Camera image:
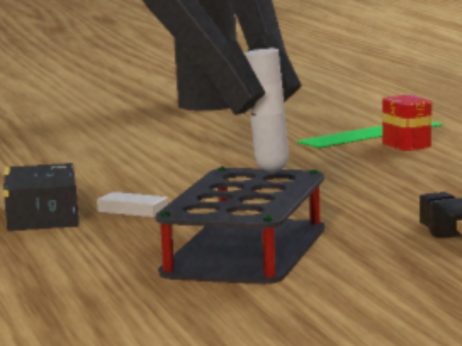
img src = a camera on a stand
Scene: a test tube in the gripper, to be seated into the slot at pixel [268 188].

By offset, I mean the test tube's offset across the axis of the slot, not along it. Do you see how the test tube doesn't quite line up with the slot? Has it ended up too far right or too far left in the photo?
It's ended up too far right.
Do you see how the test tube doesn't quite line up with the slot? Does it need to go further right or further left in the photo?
It needs to go further left.
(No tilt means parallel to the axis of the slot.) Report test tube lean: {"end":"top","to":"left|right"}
{"end":"top","to":"left"}
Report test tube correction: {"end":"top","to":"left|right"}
{"end":"top","to":"right"}
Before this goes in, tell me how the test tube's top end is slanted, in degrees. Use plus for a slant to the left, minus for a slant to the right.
+5°
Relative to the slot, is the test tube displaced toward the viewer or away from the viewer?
Away from the viewer
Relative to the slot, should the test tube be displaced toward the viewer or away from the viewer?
Toward the viewer
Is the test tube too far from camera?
Yes
